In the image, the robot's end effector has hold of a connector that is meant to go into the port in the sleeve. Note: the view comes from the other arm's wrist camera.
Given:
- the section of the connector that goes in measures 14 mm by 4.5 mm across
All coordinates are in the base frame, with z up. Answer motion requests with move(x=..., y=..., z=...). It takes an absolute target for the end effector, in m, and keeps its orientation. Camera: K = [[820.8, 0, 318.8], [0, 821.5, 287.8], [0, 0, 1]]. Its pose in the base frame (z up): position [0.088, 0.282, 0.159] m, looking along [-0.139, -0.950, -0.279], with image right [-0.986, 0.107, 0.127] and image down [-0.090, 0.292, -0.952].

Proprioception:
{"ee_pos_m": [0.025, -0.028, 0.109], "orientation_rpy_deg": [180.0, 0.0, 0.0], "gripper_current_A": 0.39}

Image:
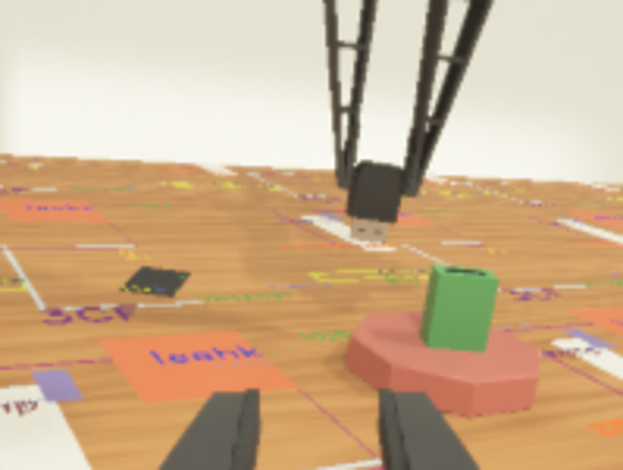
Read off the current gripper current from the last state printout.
0.39 A
